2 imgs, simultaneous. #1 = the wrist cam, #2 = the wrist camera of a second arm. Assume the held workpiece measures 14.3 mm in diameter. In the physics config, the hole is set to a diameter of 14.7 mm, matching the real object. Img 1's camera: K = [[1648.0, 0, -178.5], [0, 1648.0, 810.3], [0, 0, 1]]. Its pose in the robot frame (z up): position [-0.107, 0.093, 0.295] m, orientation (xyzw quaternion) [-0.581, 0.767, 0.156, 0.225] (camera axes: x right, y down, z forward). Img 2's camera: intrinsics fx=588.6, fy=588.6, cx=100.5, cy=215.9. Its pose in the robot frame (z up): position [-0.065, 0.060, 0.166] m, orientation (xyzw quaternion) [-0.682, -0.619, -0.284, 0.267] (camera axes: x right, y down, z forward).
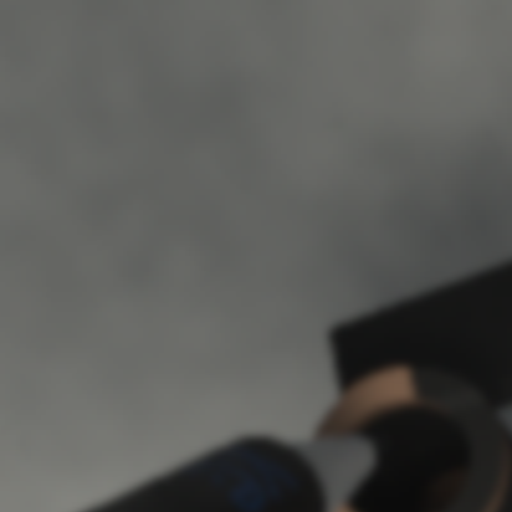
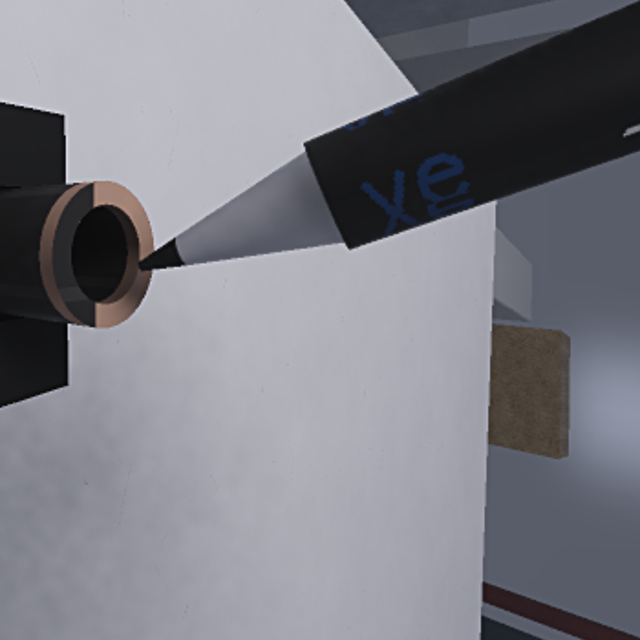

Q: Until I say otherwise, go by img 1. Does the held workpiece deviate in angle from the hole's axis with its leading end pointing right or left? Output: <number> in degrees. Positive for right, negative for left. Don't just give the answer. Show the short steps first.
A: Leading end at (383, 440)
20 mm back along its center line: (291, 490)
If it were straight, that would be at (336, 398)
The difference has a component of 51.4 px left
At about 10.22 px/mm, that's 51.4 / 10.22 = 5.0 mm
Its rear end leans asin(5.0 / 20) = 14° that way, so its leading end points right
=> 14
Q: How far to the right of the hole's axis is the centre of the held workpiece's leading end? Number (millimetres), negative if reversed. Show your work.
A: Leading end at (383, 440), hole at (401, 465)
Gap along the axis ≈ 6.0 mm
Pushed straight in, it lands at (396, 451)
Its miss has a component of 5.1 px left
Scale that way ≈ 9.36 px/mm
Offset = 5.1 / 9.36 = 0.5 mm
=> -0.5
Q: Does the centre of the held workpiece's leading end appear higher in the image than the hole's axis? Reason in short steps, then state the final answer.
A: Leading end at (383, 440), hole at (401, 465)
Gap along the axis ≈ 6.0 mm
Pushed straight in, it lands at (396, 451)
Its miss has a component of 13.9 px toward the top of the picture
Scale that way ≈ 8.95 px/mm
Offset = 13.9 / 8.95 = 1.6 mm
=> Yes
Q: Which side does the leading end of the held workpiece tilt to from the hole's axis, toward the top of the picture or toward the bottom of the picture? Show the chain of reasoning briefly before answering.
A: Leading end at (383, 440)
20 mm back along its center line: (291, 490)
If it were straight, that would be at (336, 398)
The difference has a component of 80.2 px toward the bottom of the picture
At about 10.03 px/mm, that's 80.2 / 10.03 = 8.0 mm
Its rear end leans asin(8.0 / 20) = 24° that way, so its leading end points toward the top of the picture
=> Up
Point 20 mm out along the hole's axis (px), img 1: (357, 427)
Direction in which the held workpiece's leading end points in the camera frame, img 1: [0.68, -0.39, 0.63]
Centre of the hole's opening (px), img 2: (107, 254)
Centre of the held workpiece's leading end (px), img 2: (140, 266)
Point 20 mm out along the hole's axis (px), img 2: (225, 257)
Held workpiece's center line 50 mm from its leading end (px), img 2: (547, 111)
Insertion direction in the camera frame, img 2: [-0.72, 0.02, 0.70]
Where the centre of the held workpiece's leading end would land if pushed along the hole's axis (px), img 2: (109, 265)
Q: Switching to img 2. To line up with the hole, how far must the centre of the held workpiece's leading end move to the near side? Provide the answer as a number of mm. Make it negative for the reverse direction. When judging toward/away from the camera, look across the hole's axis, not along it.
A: 0.4
